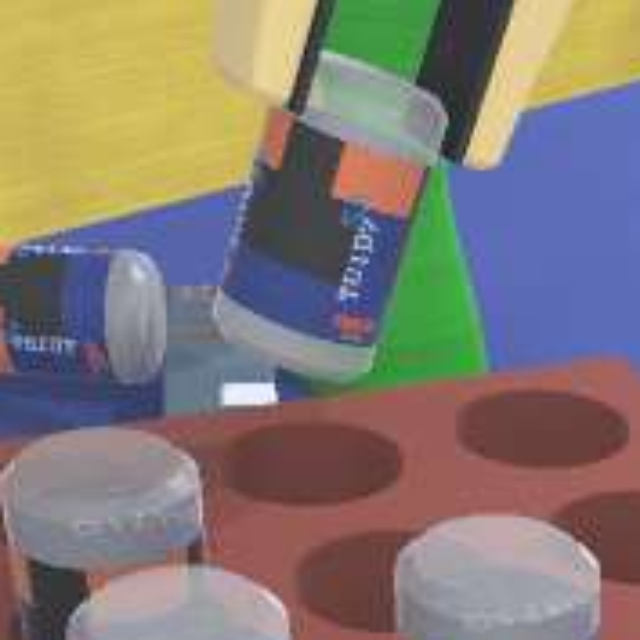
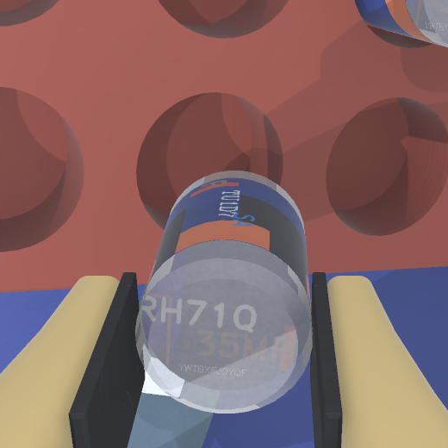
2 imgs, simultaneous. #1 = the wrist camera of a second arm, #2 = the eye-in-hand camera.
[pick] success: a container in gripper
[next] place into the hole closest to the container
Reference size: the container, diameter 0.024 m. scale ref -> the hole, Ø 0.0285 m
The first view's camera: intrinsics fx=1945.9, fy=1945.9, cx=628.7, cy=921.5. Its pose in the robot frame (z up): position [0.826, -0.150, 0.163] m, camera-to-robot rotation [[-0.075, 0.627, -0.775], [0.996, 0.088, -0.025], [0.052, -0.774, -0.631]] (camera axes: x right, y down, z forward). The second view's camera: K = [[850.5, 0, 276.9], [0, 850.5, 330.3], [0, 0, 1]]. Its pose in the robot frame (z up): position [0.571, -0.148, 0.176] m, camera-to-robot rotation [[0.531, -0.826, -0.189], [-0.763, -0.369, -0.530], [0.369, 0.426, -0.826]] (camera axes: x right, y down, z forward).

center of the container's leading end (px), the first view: (288, 353)
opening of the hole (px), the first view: (310, 462)
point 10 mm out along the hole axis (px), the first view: (306, 399)
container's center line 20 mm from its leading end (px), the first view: (327, 220)
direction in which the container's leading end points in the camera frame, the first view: [-0.36, 0.83, 0.42]
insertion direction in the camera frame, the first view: [-0.05, 0.77, 0.63]
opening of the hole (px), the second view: (212, 170)
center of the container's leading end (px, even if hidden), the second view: (236, 233)
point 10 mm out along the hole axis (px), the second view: (229, 186)
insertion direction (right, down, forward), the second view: [-0.37, -0.43, 0.83]
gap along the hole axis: 14 mm
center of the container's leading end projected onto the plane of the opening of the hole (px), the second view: (211, 208)
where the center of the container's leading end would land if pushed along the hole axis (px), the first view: (293, 442)
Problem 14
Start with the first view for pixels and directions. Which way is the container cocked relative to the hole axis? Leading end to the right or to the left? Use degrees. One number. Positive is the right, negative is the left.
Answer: -20
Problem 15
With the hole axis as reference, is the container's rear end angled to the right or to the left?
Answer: right
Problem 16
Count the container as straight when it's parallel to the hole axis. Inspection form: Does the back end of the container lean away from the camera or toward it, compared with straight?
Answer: The back end leans 9° away from the camera.
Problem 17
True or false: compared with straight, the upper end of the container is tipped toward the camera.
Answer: False
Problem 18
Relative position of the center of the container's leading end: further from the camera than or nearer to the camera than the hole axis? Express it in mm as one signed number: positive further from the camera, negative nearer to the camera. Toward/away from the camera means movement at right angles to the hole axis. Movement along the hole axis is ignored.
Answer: 7
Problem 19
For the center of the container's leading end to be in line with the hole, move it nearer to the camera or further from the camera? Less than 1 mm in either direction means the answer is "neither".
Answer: nearer
